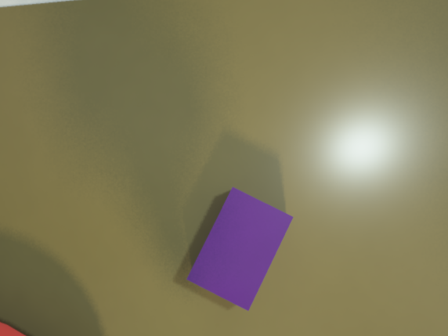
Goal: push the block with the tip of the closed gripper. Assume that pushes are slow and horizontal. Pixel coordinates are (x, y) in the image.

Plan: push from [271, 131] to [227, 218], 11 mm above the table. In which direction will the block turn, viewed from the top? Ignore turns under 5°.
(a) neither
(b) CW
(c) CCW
c

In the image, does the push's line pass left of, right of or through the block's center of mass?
Left of it

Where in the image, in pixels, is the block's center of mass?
[239, 245]

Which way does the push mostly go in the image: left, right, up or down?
down
